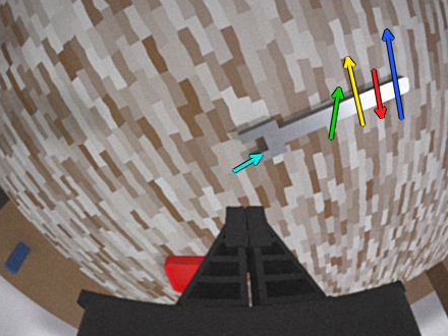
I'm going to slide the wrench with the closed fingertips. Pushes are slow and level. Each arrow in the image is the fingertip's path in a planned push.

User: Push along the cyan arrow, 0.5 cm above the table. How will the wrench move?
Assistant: It slides along with almost no turn.
